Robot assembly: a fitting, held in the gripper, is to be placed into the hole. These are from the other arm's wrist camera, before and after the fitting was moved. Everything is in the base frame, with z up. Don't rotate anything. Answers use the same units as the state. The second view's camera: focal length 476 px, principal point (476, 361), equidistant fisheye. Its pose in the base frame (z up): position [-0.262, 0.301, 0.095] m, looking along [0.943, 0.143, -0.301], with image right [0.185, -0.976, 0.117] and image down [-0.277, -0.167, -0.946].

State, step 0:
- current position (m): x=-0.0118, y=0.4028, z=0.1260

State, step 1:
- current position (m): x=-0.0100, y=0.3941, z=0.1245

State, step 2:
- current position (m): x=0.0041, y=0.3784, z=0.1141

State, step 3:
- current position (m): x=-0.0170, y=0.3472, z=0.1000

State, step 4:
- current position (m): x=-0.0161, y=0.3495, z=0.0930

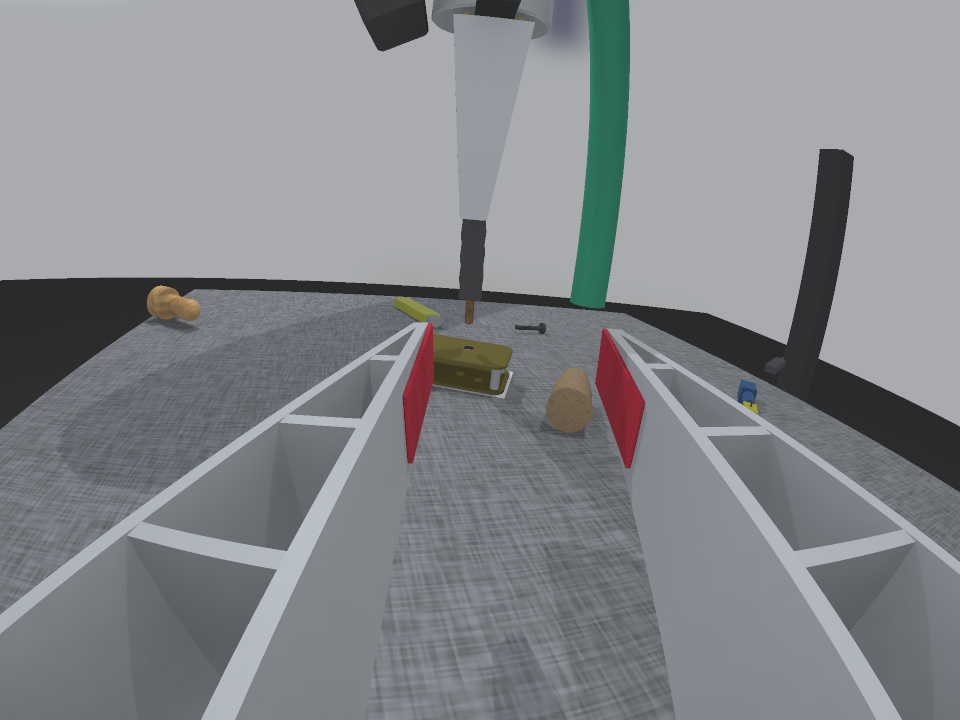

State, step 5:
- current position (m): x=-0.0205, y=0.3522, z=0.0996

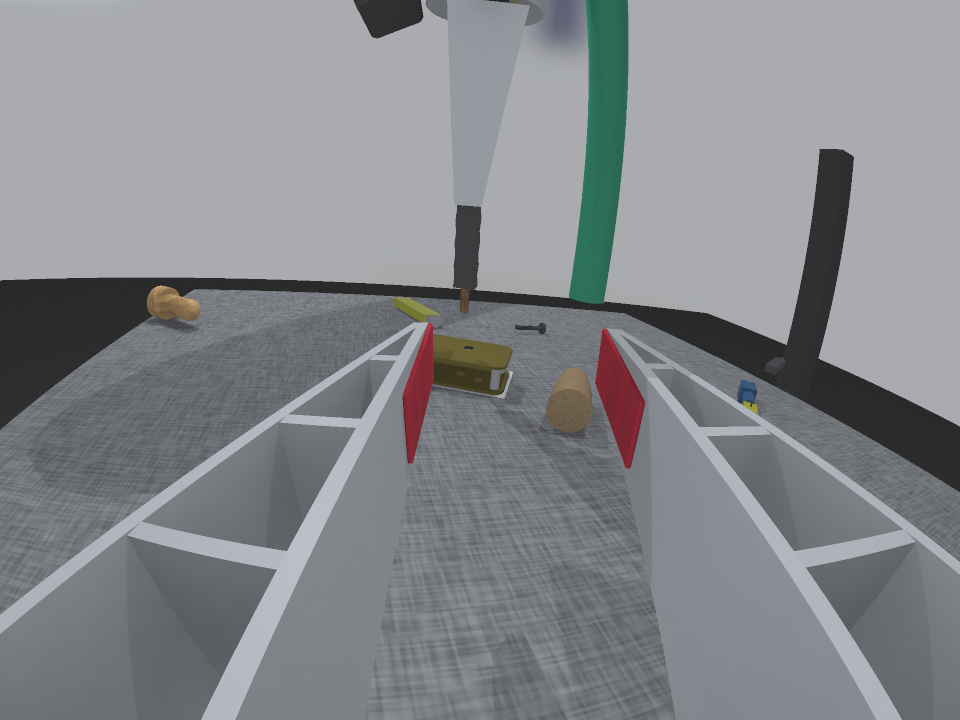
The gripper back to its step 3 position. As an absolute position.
x=-0.0170, y=0.3472, z=0.1000
